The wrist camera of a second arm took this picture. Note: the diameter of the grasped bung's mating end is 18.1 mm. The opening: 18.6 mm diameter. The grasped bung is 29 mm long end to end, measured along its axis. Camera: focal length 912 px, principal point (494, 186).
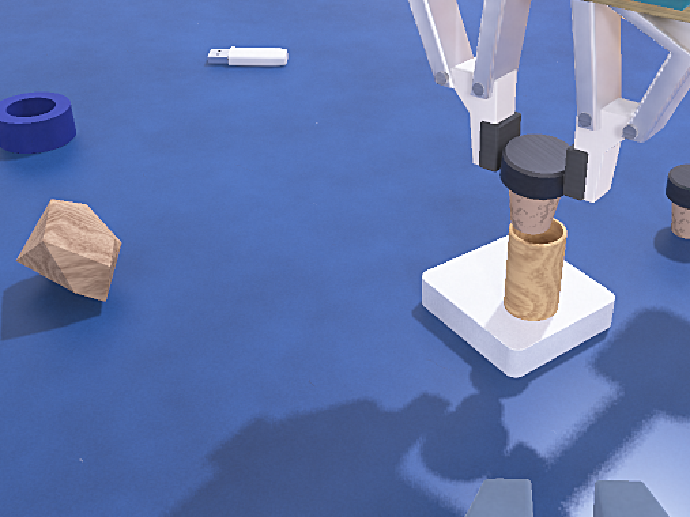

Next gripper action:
Tilt the grasped bung's top 3 deg to the left and 5 deg further from the camera, pivoting on its leading end. Shift the grasped bung 2.8 mm to the right and 9.4 mm further from the camera. Then slide it straight in.
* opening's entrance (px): (538, 229)
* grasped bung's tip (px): (530, 221)
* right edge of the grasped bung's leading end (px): (550, 224)
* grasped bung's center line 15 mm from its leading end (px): (535, 187)
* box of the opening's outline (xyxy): [512, 215, 563, 243]
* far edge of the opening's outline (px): (539, 215)
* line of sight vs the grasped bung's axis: 52 deg
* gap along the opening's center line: 9.0 mm
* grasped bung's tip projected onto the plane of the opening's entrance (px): (528, 243)
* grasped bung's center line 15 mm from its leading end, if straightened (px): (533, 184)
